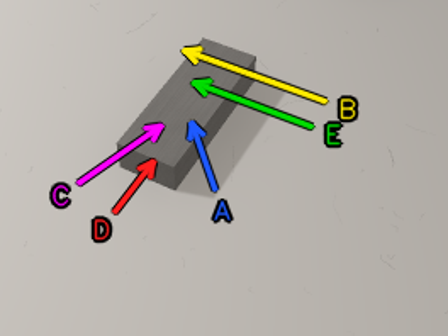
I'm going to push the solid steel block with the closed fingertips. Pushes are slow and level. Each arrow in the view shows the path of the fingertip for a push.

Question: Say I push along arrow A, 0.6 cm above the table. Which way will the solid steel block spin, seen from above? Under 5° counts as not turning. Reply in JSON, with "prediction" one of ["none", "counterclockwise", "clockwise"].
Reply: {"prediction": "clockwise"}
